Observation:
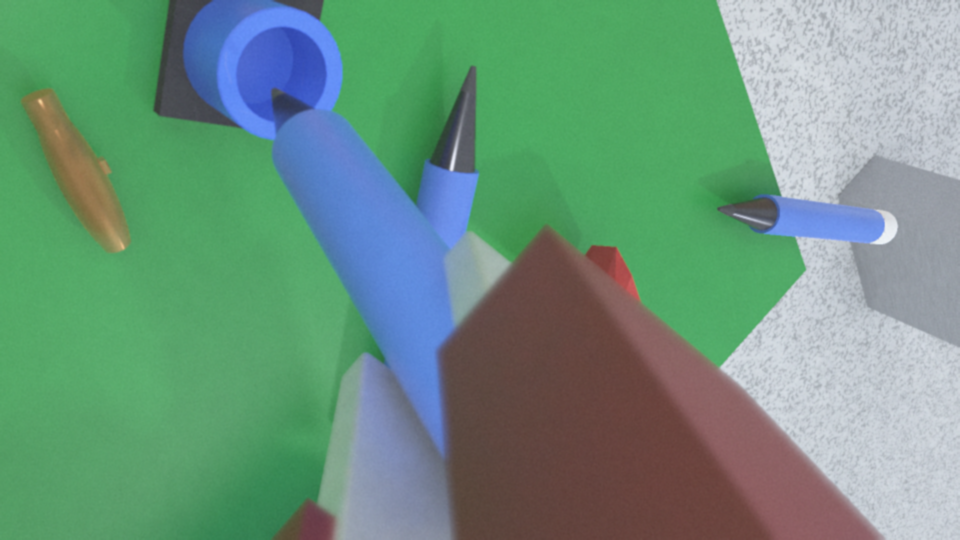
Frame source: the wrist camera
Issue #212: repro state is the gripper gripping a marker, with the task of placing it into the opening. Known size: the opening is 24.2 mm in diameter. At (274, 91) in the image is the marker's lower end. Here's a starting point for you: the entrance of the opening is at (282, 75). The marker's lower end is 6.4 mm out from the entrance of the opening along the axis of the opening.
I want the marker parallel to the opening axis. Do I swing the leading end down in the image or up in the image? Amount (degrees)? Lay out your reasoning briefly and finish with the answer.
Leading end at (274, 91)
50 mm back along its center line: (338, 183)
If it were straight, that would be at (367, 142)
The difference has a component of 49.8 px down in the image
At about 4.96 px/mm, that's 49.8 / 4.96 = 10.0 mm
Its back end leans asin(10.0 / 50) = 12° that way, so its leading end points up in the image
Final answer: 12 deg down

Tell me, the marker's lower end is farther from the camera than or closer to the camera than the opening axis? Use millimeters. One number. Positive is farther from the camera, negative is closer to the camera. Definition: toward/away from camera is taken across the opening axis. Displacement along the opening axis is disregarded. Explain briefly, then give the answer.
Leading end at (274, 91), opening at (282, 75)
Gap along the axis ≈ 6.4 mm
Pushed straight in, it lands at (265, 85)
Its miss has a component of 11.4 px closer to the camera
Scale that way ≈ 3.8 px/mm
Offset = 11.4 / 3.8 = 3.0 mm
Final answer: -3.0

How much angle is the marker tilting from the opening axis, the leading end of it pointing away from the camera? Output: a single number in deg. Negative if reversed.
1
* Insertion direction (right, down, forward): [-0.55, -0.38, 0.74]
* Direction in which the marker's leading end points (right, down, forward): [-0.43, -0.54, 0.72]
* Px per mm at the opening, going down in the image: 4.0
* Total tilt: 12 deg
